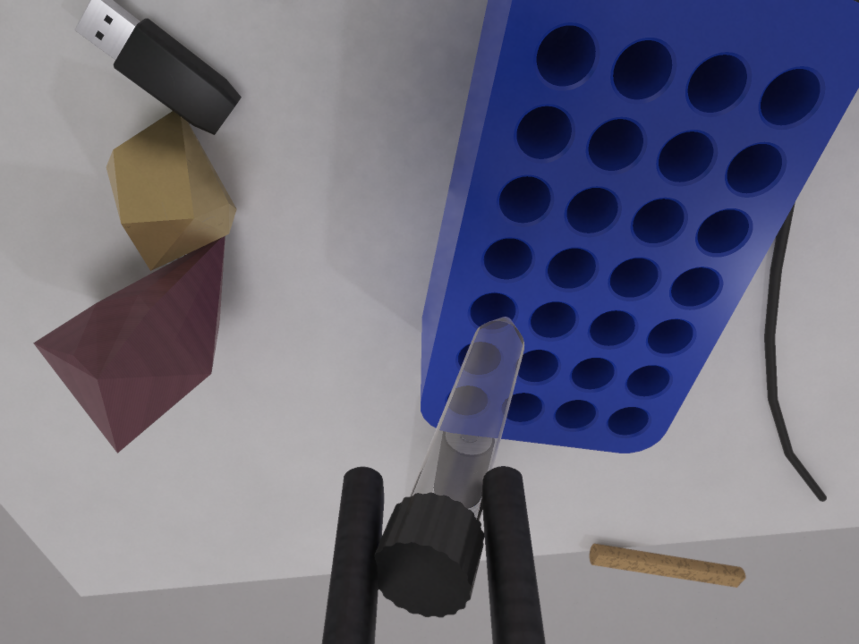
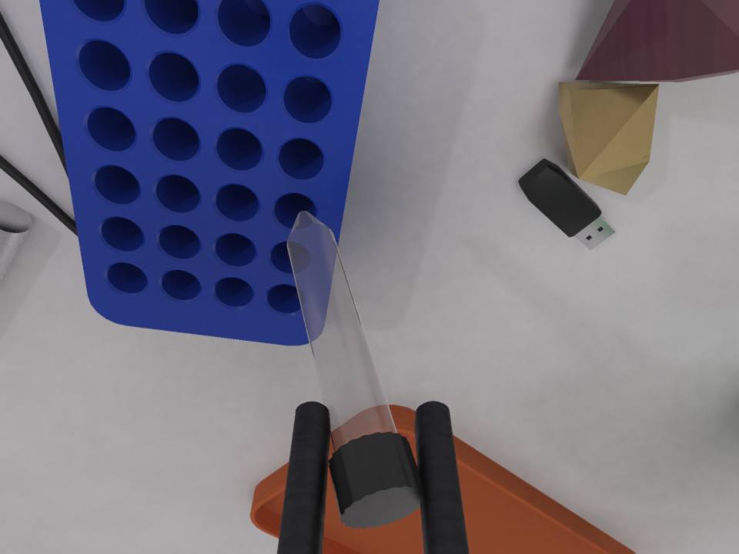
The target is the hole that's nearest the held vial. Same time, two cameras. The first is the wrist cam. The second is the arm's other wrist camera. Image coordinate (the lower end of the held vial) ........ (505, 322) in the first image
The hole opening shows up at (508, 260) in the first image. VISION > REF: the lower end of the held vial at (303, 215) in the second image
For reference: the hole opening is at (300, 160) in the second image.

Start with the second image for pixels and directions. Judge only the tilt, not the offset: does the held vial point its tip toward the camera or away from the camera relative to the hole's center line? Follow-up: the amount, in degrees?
toward, 5°
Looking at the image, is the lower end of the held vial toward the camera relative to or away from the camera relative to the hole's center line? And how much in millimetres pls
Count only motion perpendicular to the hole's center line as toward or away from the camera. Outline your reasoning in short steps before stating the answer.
The second image: tip at (303, 215), hole at (300, 160)
The first image: tip at (505, 322), hole at (508, 260)
Let g be the gap along the axis, d the offset away from the second image's camera, and s the offset to the right in the second image
s ≈ 3.4 mm
In the second image it looks 12.7 mm out along the axis: 0.45 g + 0.89 d - 0.02 s = 12.7
In the first image it looks 13.8 mm out along the axis: 0.54 g - 0.76 d - 0.37 s = 13.8
Solving: g = 28.1 mm, d = 0.1 mm
Final answer: away, 0.1 mm
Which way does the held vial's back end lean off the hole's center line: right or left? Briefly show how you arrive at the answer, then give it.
Tip at (303, 215)
50 mm back along its center line: (348, 380)
If it were straight, that would be at (277, 362)
The difference has a component of 75.6 px right
At about 5.46 px/mm, that's 75.6 / 5.46 = 13.8 mm
Its back end leans asin(13.8 / 50) = 16° that way, so its tip points left
Final answer: right
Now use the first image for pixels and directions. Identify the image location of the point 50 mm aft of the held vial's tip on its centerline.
(459, 462)
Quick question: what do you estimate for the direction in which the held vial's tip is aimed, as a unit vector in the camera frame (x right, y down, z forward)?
[0.25, -0.47, 0.85]
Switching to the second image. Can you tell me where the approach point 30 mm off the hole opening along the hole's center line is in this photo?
(289, 215)
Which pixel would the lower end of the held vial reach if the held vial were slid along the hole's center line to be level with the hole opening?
(312, 163)
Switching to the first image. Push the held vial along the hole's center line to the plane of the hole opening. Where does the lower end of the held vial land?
(496, 257)
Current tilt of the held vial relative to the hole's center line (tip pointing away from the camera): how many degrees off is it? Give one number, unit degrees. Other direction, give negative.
11
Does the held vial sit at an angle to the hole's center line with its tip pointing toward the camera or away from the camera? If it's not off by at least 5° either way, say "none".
away
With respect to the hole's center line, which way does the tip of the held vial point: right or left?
right
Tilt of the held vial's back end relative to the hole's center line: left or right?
left
